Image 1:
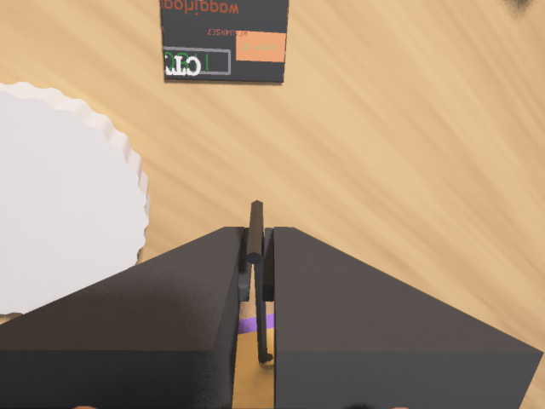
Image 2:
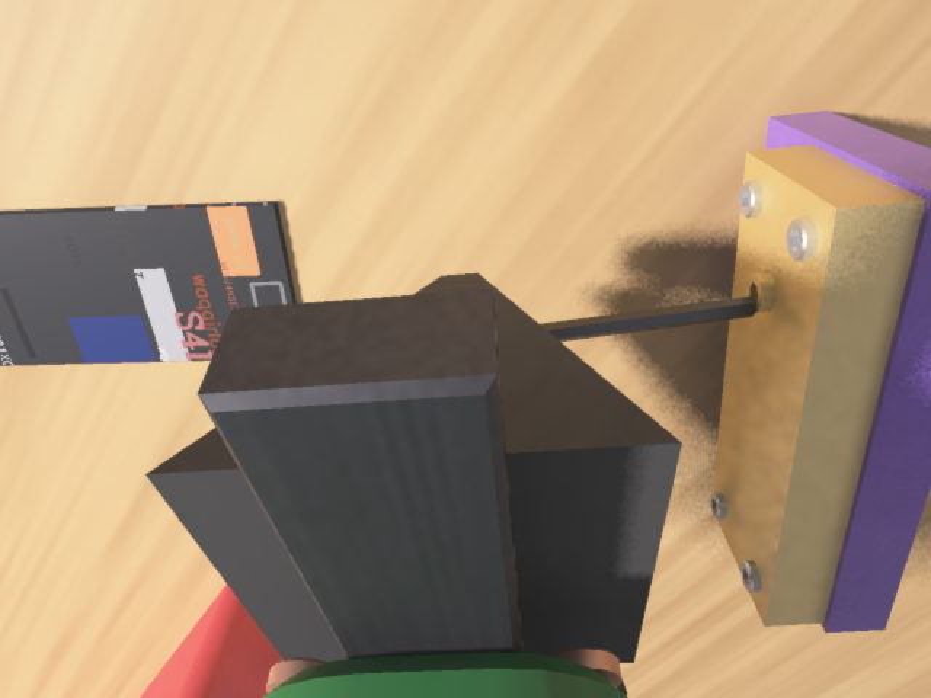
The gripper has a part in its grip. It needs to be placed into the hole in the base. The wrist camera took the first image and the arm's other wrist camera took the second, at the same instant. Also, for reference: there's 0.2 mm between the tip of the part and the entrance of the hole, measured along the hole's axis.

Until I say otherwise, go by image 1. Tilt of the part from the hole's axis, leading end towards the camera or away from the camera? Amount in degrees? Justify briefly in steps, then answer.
Leading end at (262,359)
50 mm back along its center line: (257,216)
If it were straight, that would be at (258,210)
The difference has a component of 5.9 px towards the camera
At about 1.97 px/mm, that's 5.9 / 1.97 = 3.0 mm
Its tail end leans asin(3.0 / 50) = 3° that way, so its leading end points away from the camera
=> away, 3 degrees

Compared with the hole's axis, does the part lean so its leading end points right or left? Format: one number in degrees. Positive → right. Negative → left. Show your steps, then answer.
Leading end at (262,359)
50 mm back along its center line: (257,216)
If it were straight, that would be at (258,210)
The difference has a component of 0.8 px left
At about 4.25 px/mm, that's 0.8 / 4.25 = 0.2 mm
Its tail end leans asin(0.2 / 50) = 0° that way
=> 0

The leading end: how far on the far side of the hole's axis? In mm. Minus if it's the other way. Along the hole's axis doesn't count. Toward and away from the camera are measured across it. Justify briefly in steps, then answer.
Image 1: leading end at (262,359), hole at (268,357)
Image 2: leading end at (752,306), hole at (753,292)
Let g be the gap along the axis, d the offset away from image 1's camera, and s the offset to the right in image 1
s ≈ -1.6 mm
In image 1 it looks -0.6 mm out along the axis: 0.66 g + 0.75 d + 0.01 s = -0.6
In image 2 it looks 0.3 mm out along the axis: 0.94 g + 0.27 d - 0.21 s = 0.3
Solving: g = 0.2 mm, d = -1.0 mm
=> -1.0

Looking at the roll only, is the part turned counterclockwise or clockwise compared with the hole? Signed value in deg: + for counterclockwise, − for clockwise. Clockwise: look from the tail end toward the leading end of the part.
-14
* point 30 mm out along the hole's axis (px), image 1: (266,276)
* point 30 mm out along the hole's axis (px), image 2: (542,312)
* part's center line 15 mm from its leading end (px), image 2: (647,320)
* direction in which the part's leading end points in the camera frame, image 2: [0.99, -0.13, -0.03]
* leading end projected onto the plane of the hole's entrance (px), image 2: (754,306)
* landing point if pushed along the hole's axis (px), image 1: (262,360)
